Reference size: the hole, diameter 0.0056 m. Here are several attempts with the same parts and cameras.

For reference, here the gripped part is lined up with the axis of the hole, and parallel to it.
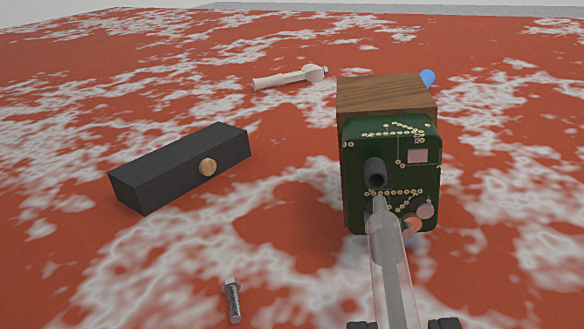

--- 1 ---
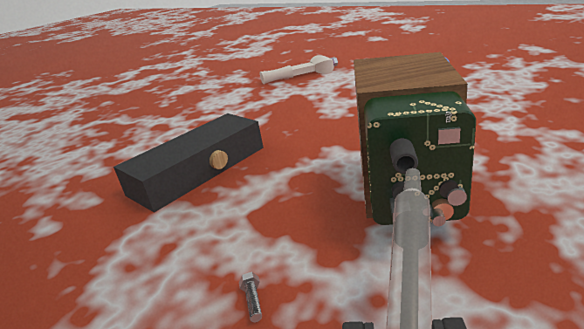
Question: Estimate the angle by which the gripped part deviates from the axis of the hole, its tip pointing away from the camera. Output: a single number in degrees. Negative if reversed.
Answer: -9

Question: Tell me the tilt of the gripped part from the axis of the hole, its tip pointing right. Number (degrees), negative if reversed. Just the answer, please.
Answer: 13

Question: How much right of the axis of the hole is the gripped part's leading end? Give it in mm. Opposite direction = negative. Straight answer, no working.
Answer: 1.3

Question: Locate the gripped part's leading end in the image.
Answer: (412, 173)

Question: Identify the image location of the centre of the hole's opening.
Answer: (405, 163)

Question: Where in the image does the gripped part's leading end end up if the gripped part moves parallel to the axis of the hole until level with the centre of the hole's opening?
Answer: (409, 163)

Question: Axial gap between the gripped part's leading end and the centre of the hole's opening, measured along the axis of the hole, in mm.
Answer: 6.0 mm
